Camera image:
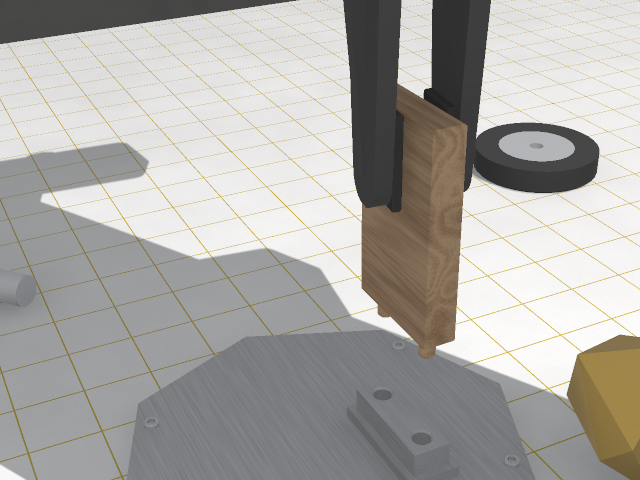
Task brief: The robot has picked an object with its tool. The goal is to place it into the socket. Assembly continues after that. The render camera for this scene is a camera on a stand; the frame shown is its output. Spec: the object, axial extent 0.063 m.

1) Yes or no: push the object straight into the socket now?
Yes. It's lined up and straight, so slide it straight in.
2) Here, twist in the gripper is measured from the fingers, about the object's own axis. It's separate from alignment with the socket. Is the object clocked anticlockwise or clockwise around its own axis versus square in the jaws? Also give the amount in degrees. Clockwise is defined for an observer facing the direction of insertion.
anticlockwise, 8°
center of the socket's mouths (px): (401, 414)
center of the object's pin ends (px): (405, 334)
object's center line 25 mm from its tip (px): (407, 249)
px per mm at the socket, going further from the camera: 2.4
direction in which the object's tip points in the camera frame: [0.02, 0.87, 0.48]
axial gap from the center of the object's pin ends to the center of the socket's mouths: 26.3 mm
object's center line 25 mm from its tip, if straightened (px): (408, 249)
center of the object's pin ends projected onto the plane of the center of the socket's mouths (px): (402, 414)
